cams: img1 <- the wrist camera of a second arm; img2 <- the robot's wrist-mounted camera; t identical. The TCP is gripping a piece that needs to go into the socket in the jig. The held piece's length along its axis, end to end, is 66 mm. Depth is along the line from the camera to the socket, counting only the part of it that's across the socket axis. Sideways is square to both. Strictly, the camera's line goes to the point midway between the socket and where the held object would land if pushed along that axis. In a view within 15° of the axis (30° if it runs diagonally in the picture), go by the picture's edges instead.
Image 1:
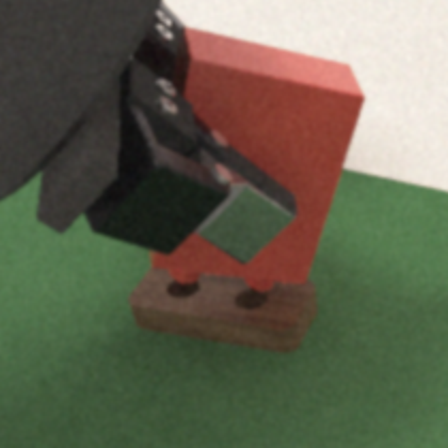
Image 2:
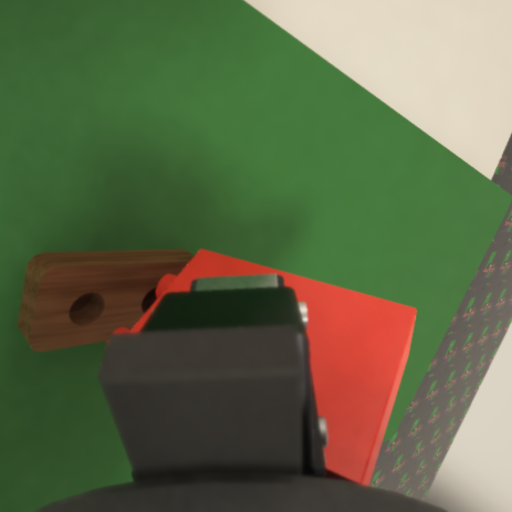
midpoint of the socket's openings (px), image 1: (217, 293)
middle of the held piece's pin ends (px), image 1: (221, 279)
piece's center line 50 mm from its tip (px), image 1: (261, 121)
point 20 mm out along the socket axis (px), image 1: (204, 235)
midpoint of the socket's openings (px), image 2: (123, 304)
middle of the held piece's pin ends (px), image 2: (141, 313)
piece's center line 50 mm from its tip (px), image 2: (316, 379)
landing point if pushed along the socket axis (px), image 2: (131, 303)
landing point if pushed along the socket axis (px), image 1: (224, 294)
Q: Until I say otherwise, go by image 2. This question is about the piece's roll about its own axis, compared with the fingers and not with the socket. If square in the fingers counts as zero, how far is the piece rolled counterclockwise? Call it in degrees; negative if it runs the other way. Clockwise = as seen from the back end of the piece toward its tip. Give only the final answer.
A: 5
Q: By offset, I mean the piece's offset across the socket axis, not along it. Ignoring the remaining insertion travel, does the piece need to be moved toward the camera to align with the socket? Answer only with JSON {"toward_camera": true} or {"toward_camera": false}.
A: {"toward_camera": true}
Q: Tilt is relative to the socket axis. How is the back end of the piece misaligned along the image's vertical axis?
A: Tilted up
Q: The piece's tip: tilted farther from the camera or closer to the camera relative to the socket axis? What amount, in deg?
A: closer, 8 degrees
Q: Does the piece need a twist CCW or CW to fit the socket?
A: It needs a 31° twist CW.
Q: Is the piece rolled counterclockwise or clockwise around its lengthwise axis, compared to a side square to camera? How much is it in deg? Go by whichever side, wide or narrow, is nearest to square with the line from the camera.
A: clockwise, 32 degrees
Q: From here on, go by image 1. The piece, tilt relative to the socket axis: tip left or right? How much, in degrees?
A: left, 21 degrees
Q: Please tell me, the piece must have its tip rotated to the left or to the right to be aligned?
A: To the right.
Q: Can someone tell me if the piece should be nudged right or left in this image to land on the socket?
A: It should be nudged left.
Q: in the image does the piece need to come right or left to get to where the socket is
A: left
